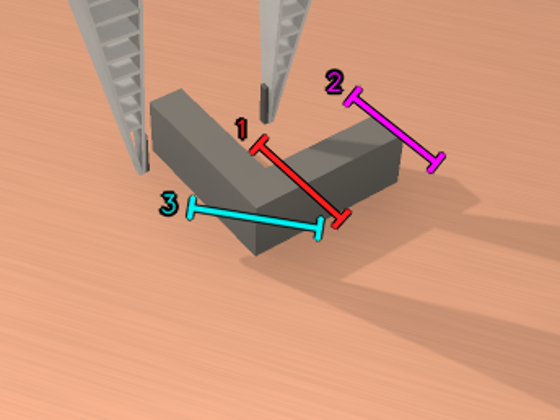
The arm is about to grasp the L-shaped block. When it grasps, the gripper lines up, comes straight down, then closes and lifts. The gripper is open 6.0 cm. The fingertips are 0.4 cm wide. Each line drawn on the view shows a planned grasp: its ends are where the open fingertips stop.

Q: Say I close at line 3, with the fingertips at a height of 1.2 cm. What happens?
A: It slips out as the fingers close.
